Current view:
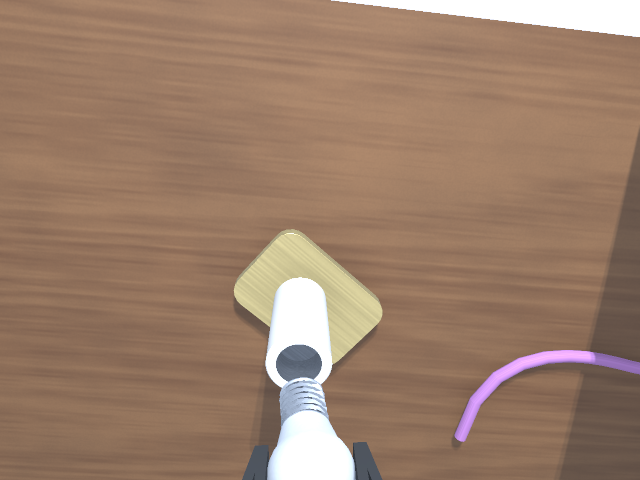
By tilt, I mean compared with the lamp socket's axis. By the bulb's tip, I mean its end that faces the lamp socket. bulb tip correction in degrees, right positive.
5.4

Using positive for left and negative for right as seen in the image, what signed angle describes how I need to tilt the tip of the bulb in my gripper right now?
-5.4°

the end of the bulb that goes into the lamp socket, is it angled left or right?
left

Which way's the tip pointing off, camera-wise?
Toward the camera.

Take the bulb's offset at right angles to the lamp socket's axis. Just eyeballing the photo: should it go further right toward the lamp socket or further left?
It should go further left.

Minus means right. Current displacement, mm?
-0.9 mm

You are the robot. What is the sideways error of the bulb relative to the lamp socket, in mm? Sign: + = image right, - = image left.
+0.9 mm
